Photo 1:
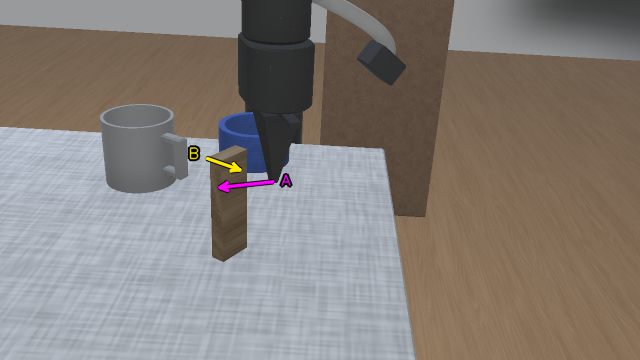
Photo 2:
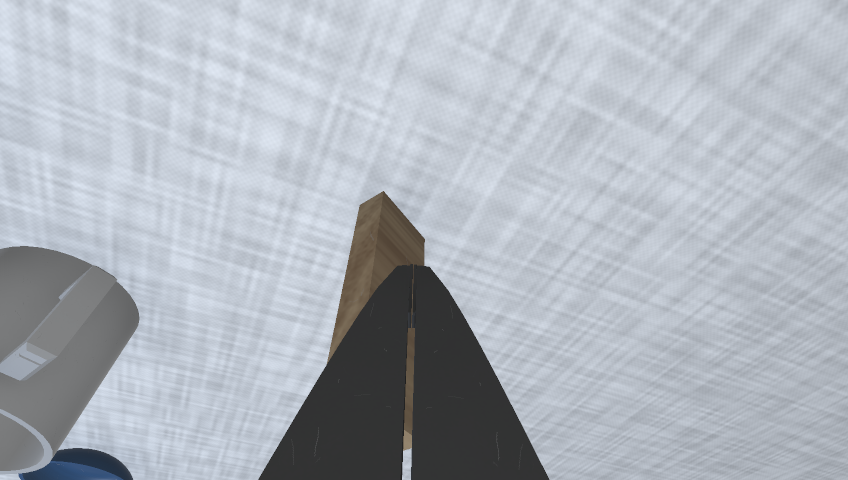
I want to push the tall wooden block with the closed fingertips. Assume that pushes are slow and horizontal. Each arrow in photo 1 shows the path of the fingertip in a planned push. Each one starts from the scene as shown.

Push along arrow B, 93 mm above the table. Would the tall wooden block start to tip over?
Yes

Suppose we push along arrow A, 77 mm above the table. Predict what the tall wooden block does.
It starts to tip over.
